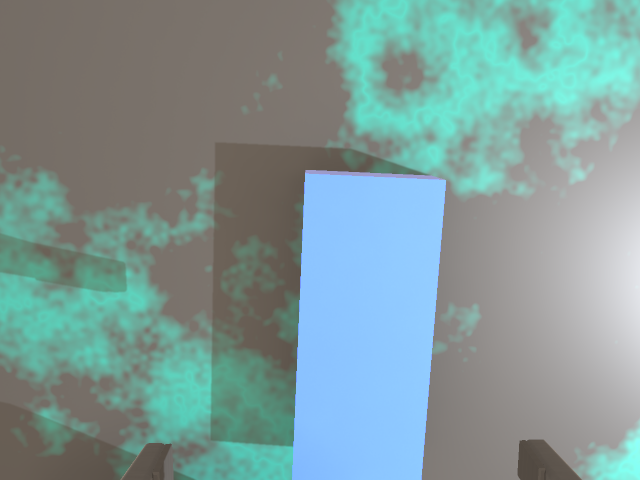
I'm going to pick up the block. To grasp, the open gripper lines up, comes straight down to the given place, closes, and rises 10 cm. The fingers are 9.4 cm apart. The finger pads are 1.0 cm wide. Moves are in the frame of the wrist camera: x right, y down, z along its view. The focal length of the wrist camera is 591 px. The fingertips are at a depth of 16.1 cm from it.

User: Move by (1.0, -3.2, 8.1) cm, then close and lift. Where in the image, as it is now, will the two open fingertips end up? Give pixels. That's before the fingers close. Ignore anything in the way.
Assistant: (246, 308) and (475, 306)

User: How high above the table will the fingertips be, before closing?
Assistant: 1.0 cm

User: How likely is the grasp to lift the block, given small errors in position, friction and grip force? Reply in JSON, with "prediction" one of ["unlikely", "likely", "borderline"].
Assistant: {"prediction": "likely"}
